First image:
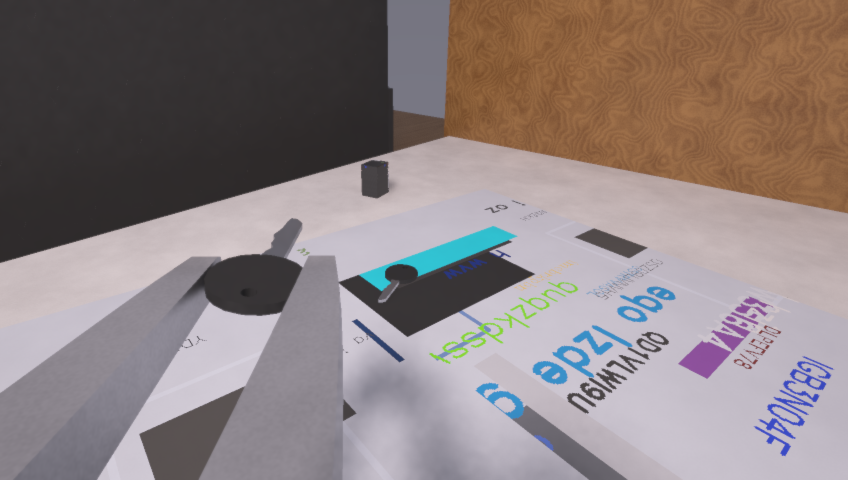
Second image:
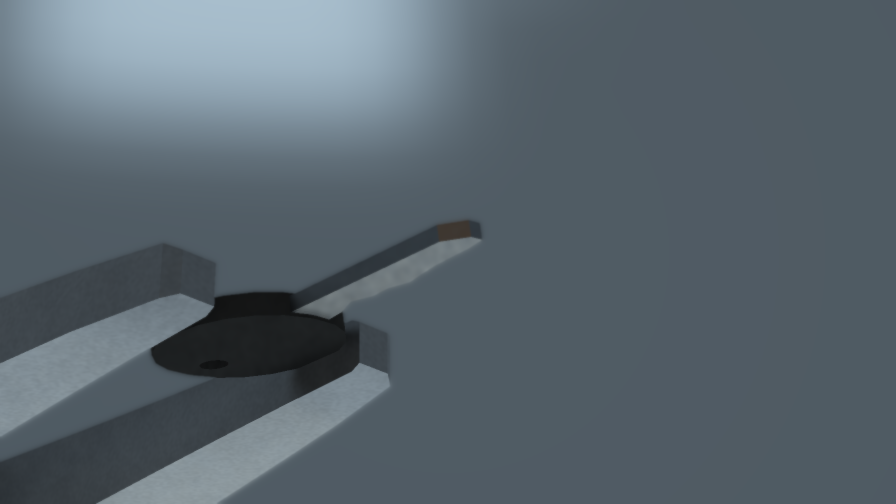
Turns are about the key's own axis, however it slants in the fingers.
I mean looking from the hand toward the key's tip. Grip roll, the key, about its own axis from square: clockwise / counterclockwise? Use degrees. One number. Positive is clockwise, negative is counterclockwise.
10
